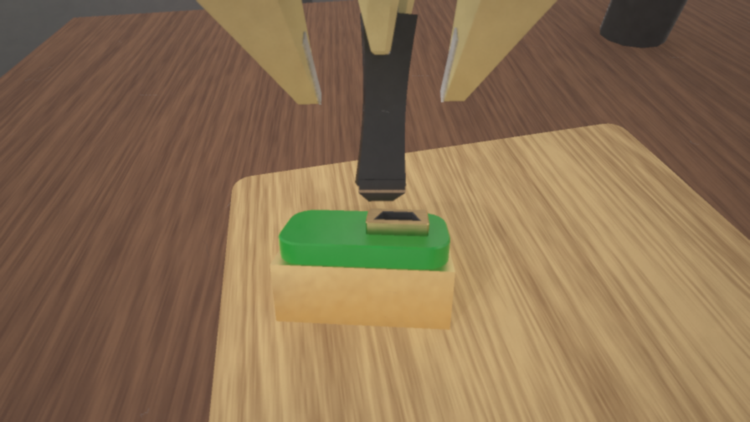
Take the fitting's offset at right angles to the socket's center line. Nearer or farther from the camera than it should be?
nearer
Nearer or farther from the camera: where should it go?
farther
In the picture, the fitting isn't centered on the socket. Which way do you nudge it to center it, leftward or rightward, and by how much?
Rightward, 9 mm
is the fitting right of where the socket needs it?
no
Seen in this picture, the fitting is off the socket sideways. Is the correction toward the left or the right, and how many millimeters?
Toward the right, 9 mm
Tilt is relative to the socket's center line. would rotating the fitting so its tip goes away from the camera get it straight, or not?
yes
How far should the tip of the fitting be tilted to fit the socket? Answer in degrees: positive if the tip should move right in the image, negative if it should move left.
+2°
